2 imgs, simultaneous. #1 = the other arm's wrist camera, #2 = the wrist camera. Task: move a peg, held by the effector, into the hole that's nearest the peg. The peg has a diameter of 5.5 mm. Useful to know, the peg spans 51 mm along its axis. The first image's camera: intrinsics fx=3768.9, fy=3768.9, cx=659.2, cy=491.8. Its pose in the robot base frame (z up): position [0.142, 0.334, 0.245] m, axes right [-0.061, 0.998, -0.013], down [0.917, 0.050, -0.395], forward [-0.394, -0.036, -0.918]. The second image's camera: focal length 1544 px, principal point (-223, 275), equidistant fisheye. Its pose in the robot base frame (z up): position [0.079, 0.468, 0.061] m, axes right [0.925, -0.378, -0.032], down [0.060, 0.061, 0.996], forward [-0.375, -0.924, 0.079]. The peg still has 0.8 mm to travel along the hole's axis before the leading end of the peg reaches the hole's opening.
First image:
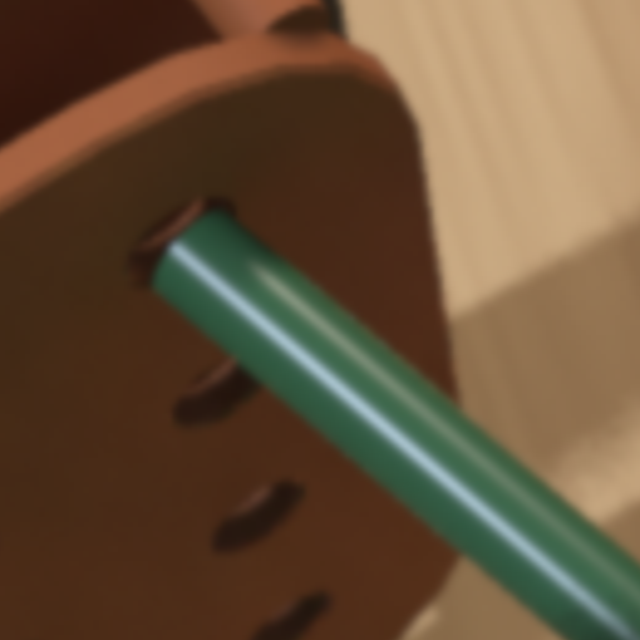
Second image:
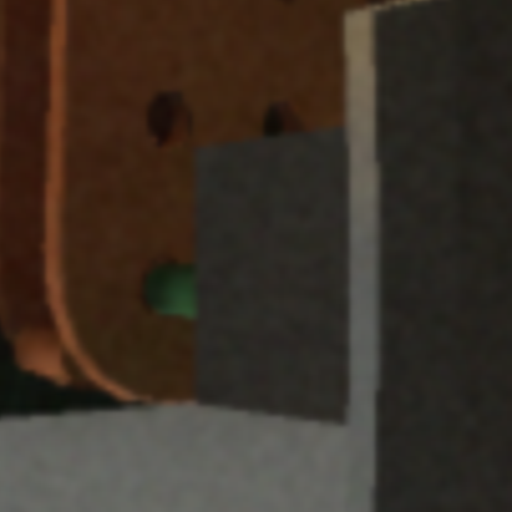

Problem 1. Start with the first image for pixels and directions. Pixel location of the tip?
(191, 251)
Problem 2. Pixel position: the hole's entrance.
(180, 242)
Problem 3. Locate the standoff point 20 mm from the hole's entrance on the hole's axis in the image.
(399, 536)
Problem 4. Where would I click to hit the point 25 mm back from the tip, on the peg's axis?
(558, 564)
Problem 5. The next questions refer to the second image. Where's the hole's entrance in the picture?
(162, 286)
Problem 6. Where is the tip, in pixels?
(166, 289)
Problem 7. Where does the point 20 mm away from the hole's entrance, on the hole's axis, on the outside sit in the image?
(299, 305)
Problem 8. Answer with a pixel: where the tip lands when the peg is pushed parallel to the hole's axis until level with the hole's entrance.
(161, 288)
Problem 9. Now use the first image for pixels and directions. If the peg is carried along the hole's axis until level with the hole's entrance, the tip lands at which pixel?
(182, 239)
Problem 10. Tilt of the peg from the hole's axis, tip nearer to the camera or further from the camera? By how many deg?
Nearer, 7.2°
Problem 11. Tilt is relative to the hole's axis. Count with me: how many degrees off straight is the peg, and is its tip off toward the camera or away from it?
7.2 degrees, toward the camera.
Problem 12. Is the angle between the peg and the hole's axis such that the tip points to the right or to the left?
Left
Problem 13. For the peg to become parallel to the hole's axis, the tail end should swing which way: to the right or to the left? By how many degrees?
Left, 12.2°
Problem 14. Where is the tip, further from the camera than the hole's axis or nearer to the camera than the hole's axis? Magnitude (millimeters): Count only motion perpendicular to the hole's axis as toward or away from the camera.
0 mm
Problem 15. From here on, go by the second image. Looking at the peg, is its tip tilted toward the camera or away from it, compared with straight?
away
